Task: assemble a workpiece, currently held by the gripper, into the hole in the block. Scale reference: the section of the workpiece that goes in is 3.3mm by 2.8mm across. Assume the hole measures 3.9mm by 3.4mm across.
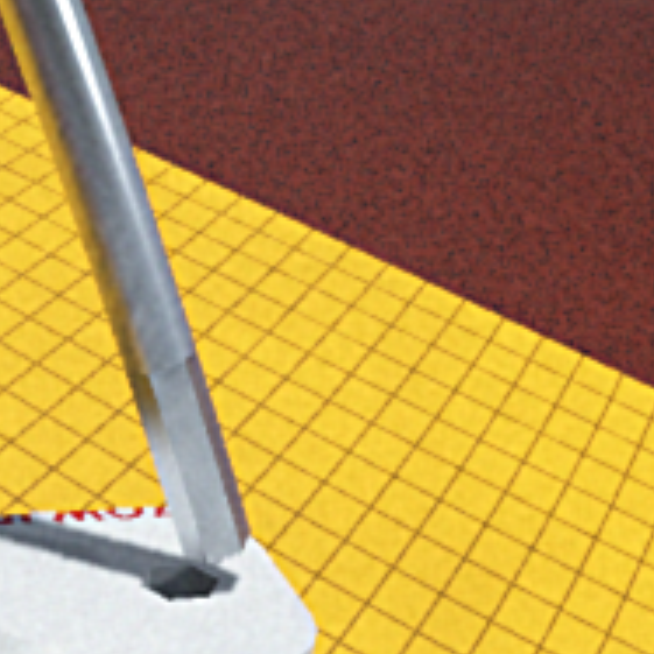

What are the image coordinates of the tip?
(218, 548)
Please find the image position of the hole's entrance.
(180, 582)
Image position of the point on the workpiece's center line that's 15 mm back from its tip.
(125, 251)
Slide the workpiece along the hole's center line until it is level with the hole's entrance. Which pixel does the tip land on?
(214, 586)
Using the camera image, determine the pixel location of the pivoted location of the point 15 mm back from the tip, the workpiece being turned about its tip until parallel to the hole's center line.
(244, 227)
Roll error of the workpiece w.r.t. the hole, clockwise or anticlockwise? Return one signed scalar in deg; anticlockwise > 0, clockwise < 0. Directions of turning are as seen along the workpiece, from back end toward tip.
-2.6
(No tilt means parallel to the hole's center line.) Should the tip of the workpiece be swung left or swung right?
It should be swung left.
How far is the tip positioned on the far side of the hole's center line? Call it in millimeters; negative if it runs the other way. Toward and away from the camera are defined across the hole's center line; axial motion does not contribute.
-0.1
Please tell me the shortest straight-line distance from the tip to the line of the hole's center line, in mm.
1.6
